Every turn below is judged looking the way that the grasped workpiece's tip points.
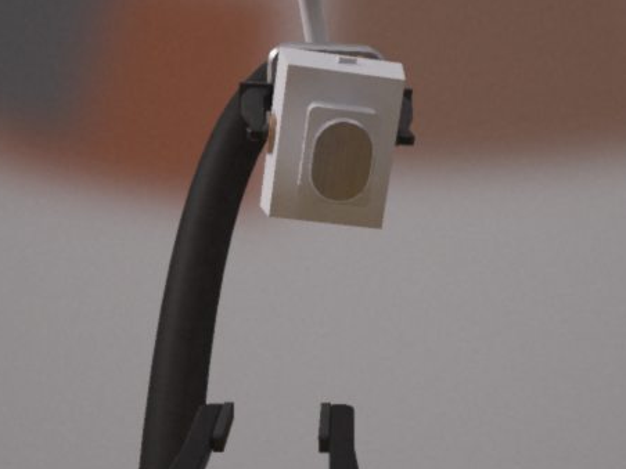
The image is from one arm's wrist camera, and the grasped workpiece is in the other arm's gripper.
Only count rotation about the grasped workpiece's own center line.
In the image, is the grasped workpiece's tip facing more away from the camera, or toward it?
Toward
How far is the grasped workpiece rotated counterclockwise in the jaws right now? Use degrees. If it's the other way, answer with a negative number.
6
